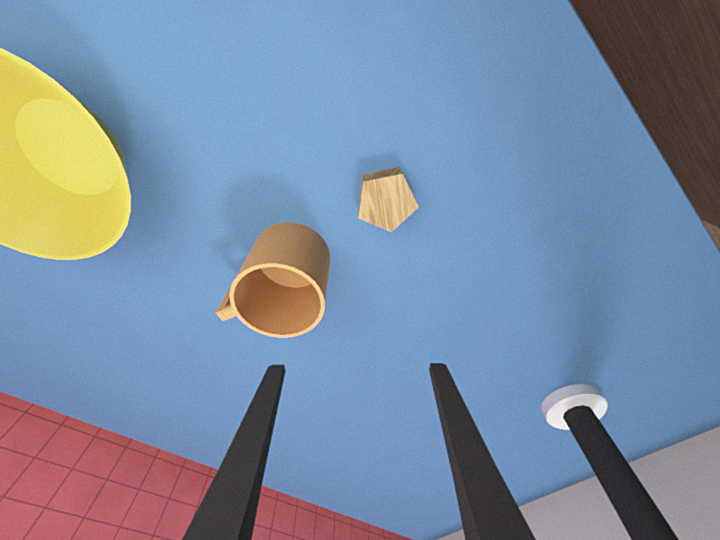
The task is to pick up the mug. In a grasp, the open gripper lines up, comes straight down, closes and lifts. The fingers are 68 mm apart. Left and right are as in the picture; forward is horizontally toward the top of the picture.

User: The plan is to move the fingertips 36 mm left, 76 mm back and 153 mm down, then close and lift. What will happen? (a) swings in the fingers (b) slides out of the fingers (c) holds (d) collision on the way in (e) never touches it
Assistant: c

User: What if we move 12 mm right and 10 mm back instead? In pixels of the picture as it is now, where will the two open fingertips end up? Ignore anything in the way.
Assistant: (312, 381) and (452, 379)

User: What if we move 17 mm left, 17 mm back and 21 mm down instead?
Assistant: (264, 359) and (388, 357)

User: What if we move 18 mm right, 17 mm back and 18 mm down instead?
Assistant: (328, 362) and (453, 361)

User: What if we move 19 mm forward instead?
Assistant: (279, 338) and (434, 337)
